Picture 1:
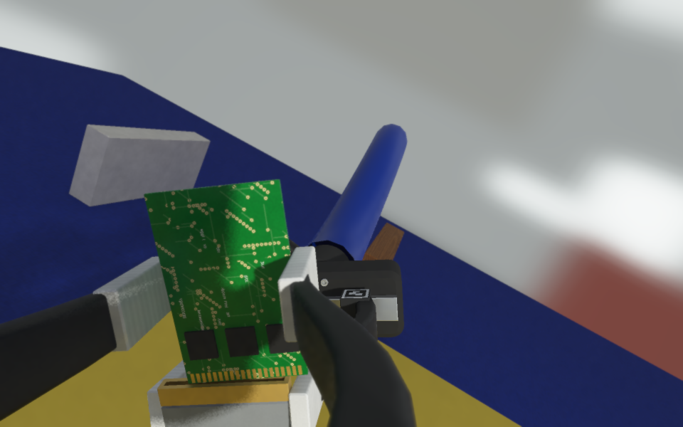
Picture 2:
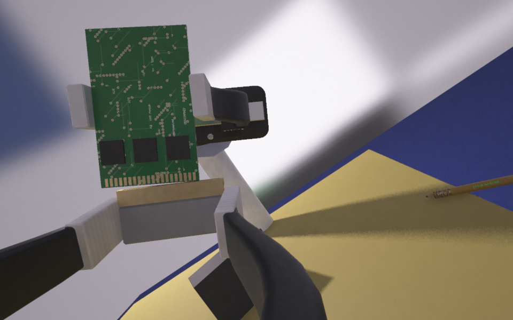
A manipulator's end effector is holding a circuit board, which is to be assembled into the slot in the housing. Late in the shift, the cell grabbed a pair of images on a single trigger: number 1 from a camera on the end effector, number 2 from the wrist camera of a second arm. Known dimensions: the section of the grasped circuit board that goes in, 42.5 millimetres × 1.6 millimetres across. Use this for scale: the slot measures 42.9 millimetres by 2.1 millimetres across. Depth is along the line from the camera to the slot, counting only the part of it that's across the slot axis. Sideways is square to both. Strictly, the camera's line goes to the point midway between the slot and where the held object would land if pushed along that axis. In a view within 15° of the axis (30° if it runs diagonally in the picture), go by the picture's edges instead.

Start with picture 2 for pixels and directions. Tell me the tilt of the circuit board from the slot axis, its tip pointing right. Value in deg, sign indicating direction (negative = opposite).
-2

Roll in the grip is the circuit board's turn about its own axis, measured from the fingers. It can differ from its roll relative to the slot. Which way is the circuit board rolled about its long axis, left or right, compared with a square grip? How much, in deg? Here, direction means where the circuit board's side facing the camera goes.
0°

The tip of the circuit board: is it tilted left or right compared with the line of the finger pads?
left
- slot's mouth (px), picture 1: x=224, y=381
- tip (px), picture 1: x=248, y=378
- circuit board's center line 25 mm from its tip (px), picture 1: x=236, y=313
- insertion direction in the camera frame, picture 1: [0.07, 0.97, 0.23]
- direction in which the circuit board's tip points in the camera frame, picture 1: [0.11, 0.97, 0.23]
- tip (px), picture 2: x=151, y=184
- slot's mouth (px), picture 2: x=171, y=184
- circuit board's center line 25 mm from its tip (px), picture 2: x=146, y=127
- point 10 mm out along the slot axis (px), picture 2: x=168, y=161
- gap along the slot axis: 1.0 mm
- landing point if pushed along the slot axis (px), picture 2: x=151, y=186
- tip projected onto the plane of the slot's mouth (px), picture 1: x=248, y=380
